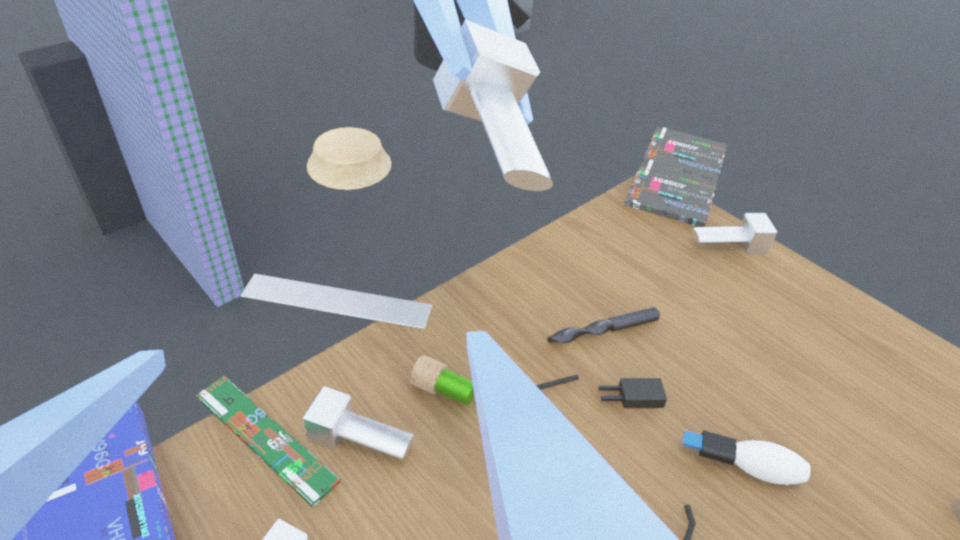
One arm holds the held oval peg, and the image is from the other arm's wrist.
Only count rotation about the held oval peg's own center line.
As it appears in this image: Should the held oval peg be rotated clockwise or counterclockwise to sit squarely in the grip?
clockwise
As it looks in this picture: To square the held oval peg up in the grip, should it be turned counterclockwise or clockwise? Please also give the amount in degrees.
18.3 degrees clockwise
